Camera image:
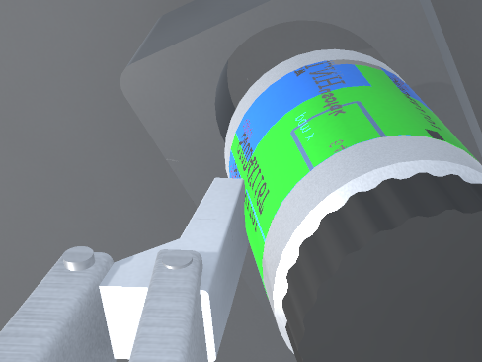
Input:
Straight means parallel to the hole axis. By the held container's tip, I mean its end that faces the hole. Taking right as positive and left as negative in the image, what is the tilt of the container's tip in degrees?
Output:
-16°

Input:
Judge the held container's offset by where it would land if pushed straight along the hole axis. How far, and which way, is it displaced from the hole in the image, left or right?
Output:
5 mm right

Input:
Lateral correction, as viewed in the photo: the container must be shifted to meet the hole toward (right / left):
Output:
Left

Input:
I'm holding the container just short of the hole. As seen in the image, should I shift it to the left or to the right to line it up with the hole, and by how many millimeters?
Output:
To the left, 5 mm

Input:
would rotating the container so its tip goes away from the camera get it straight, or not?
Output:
no

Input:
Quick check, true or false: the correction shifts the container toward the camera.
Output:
False
